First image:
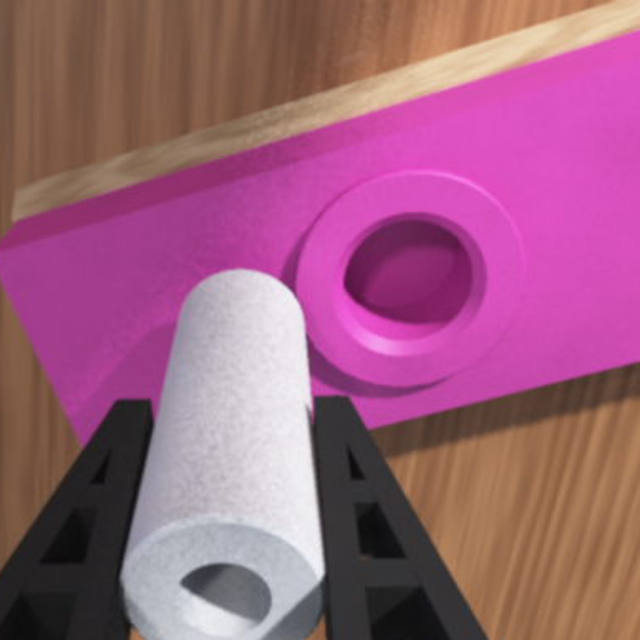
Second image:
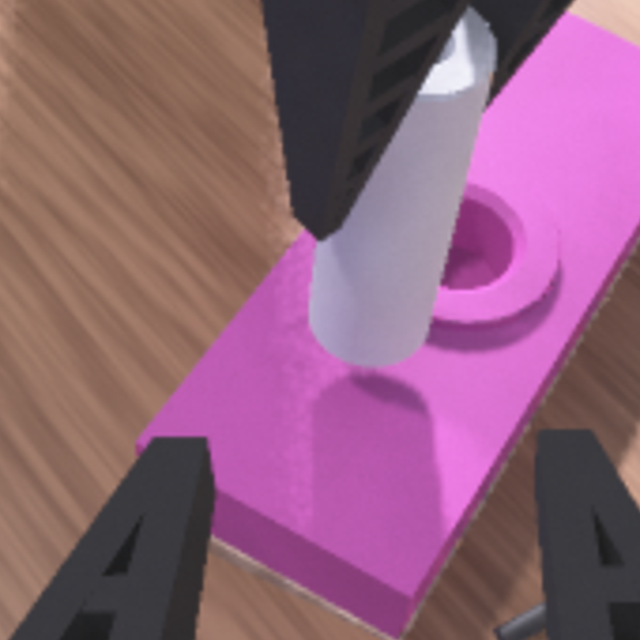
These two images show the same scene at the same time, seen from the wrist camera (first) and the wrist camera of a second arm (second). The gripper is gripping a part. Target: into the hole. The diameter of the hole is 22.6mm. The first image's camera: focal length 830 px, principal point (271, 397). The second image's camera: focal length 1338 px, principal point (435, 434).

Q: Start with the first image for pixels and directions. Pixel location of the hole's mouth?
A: (409, 287)
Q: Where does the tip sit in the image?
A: (241, 328)
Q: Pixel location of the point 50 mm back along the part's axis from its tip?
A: (229, 511)
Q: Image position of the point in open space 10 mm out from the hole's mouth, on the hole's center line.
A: (418, 310)
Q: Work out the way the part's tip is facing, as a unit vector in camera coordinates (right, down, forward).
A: [0.00, -0.50, 0.87]
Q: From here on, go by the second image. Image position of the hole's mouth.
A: (458, 235)
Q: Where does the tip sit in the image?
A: (369, 315)
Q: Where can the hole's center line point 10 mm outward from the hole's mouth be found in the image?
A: (466, 201)
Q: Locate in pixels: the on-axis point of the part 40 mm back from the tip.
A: (396, 162)
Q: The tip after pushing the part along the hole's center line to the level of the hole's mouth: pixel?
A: (366, 334)
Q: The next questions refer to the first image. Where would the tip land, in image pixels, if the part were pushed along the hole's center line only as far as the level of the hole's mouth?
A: (242, 314)
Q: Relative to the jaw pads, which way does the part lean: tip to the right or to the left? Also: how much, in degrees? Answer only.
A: 0°
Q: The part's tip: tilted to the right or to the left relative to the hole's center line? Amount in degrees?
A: 0°
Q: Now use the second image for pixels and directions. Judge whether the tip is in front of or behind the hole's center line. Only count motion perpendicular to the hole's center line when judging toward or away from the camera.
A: in front
